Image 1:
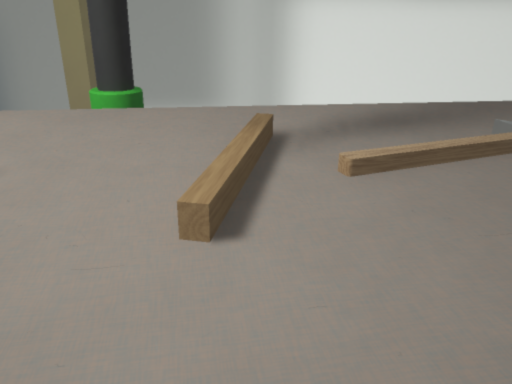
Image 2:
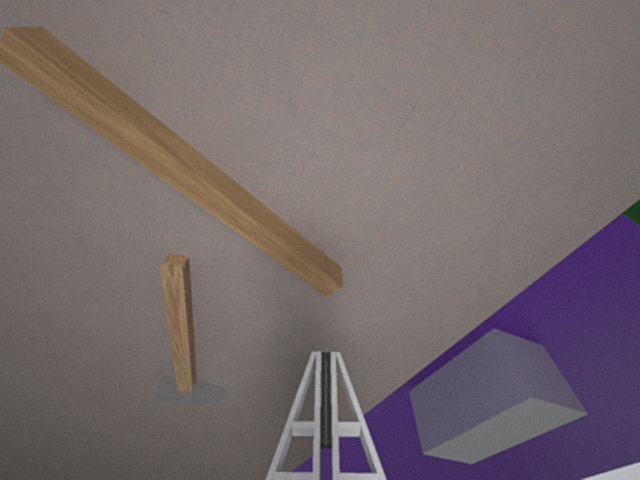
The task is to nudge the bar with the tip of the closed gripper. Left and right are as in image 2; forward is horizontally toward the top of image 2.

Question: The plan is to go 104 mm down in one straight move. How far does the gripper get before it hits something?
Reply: All the way
